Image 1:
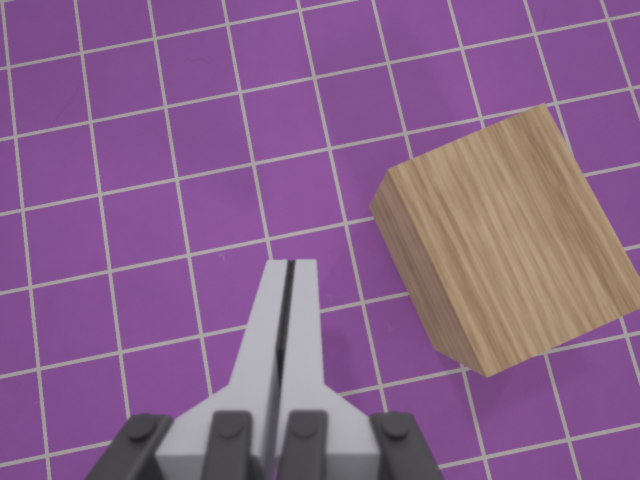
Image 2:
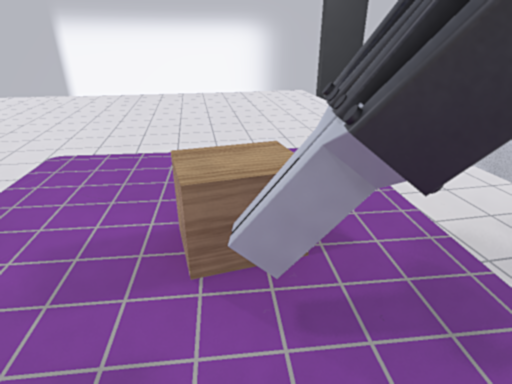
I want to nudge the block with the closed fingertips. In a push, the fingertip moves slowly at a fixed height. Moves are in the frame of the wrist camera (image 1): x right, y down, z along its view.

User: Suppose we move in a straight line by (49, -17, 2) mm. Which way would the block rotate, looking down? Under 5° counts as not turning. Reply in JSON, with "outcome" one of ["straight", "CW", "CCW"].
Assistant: {"outcome": "CW"}

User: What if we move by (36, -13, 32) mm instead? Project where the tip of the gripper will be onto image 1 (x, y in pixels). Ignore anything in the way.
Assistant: (390, 245)

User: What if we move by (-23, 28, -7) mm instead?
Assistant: (211, 387)
